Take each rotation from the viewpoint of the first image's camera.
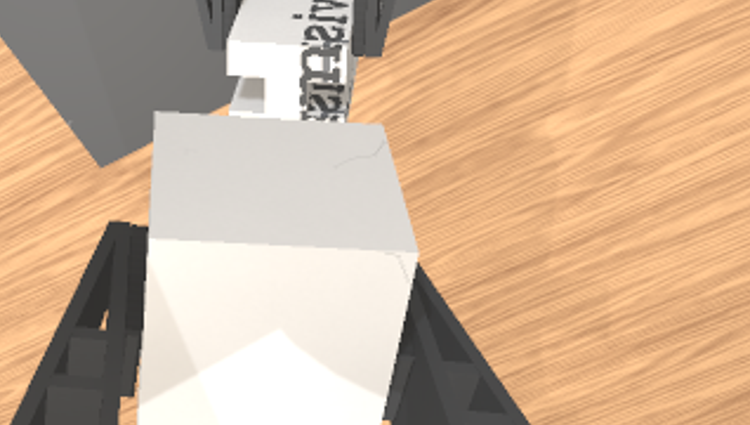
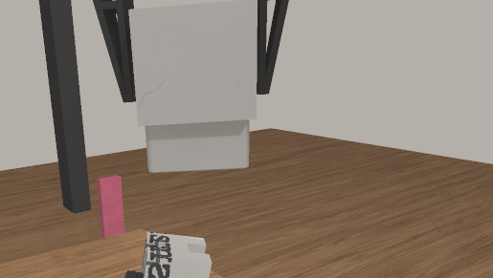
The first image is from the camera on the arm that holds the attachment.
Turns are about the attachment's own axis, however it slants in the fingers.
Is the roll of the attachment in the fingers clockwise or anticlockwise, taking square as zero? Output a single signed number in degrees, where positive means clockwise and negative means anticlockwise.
-3
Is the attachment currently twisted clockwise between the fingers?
no
